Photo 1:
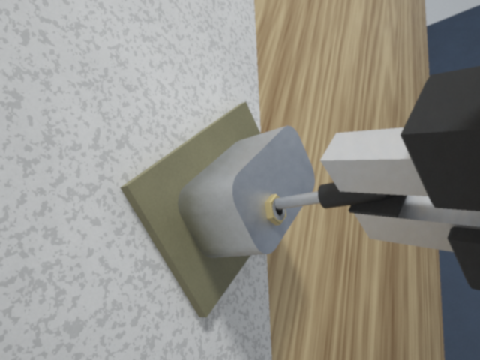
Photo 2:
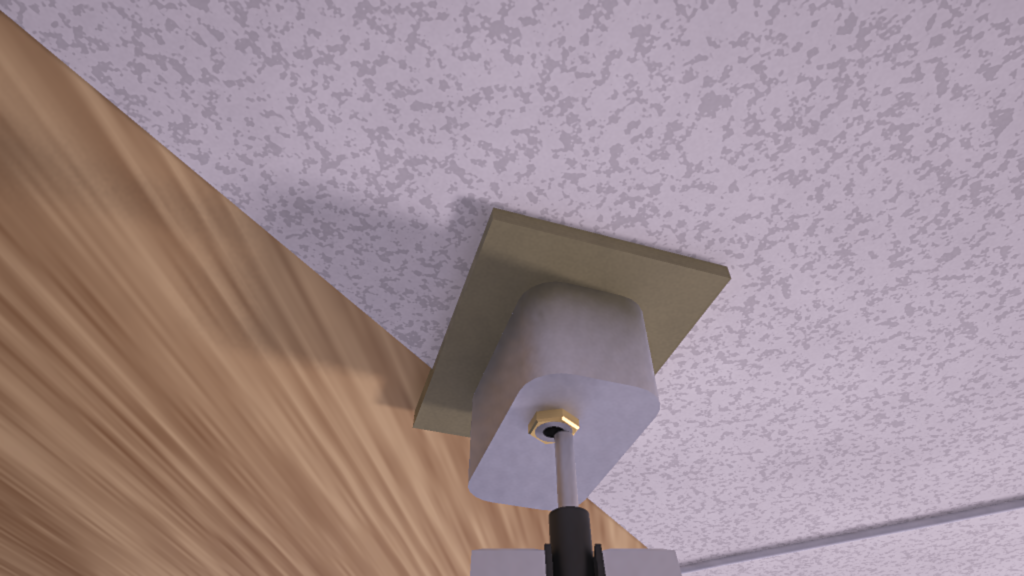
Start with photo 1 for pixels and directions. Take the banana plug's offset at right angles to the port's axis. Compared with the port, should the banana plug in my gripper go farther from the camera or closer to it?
It should go farther from the camera.
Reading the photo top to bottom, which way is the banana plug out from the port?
Toward the top
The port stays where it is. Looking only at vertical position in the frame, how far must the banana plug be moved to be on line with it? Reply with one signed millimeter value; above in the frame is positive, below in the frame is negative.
-1.8 mm
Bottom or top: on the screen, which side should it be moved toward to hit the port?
bottom
